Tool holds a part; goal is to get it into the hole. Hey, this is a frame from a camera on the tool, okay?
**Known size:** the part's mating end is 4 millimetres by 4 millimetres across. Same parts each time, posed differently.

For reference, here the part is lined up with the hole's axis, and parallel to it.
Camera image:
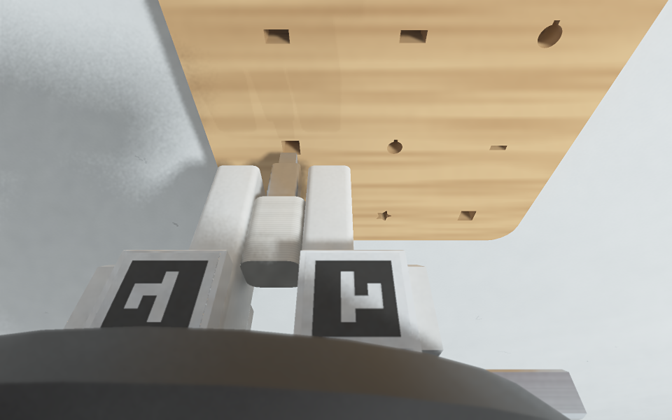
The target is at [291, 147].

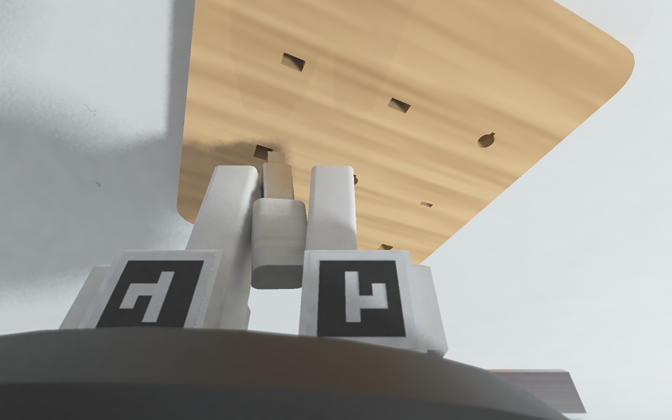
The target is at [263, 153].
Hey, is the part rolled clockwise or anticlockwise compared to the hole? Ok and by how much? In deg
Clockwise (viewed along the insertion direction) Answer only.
8 deg anticlockwise
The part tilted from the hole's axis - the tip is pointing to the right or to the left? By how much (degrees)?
9 deg left
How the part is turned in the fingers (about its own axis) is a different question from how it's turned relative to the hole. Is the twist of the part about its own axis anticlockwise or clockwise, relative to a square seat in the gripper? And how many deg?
16 deg clockwise
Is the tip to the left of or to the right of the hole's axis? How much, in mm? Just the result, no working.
3.2 mm right
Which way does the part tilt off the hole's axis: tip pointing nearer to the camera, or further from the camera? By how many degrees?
0 deg
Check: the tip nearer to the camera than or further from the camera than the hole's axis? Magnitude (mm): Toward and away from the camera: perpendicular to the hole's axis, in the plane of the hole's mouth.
6.2 mm nearer
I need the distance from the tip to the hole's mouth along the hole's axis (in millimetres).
8.0

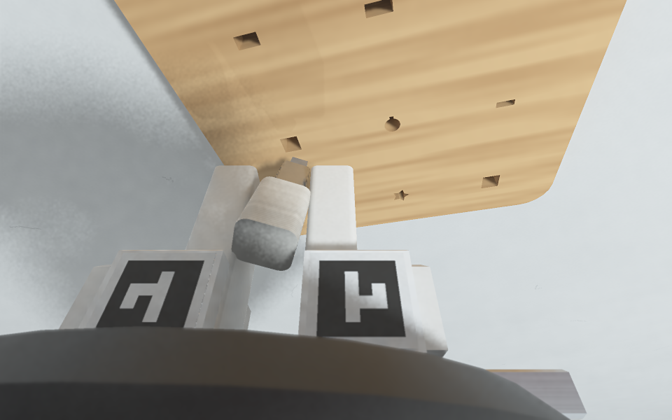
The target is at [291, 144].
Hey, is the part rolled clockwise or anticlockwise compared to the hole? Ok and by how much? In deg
28 deg clockwise
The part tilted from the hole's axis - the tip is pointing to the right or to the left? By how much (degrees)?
8 deg right
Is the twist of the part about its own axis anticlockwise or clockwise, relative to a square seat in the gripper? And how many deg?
16 deg clockwise
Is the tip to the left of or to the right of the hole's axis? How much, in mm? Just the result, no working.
2.6 mm right
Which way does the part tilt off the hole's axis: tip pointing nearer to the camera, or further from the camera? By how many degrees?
17 deg further
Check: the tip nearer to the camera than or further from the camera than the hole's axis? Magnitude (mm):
1.1 mm further
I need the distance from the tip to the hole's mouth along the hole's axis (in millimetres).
6.6

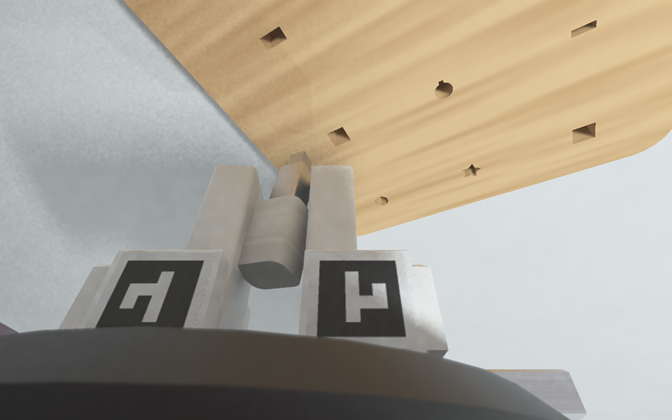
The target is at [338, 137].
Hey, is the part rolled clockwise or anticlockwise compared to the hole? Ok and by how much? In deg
5 deg clockwise
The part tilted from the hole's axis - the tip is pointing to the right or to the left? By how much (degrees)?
5 deg right
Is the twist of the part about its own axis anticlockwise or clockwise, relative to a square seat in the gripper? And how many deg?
24 deg anticlockwise
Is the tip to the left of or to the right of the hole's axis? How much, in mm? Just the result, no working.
8.9 mm left
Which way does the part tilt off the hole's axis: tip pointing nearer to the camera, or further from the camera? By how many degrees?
2 deg nearer
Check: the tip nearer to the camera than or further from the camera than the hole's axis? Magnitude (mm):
3.4 mm further
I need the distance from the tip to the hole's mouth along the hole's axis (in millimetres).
6.0

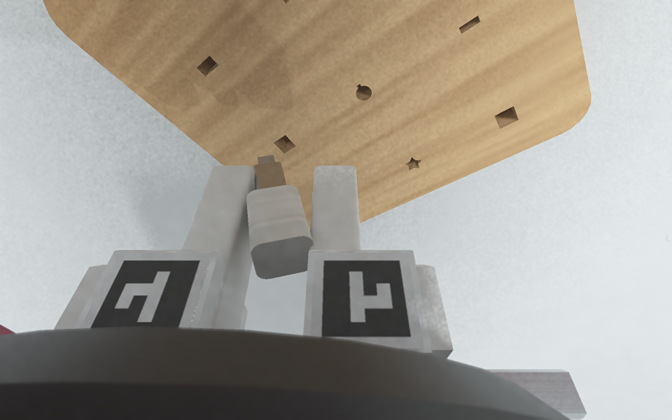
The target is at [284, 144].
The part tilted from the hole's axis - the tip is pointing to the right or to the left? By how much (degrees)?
13 deg left
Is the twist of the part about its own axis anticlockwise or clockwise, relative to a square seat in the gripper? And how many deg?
1 deg anticlockwise
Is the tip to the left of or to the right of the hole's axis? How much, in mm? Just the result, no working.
3.5 mm left
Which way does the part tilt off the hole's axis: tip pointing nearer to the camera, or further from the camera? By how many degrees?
11 deg further
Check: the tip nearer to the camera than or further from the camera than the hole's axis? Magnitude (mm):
2.4 mm nearer
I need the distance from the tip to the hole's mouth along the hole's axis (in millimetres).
12.7
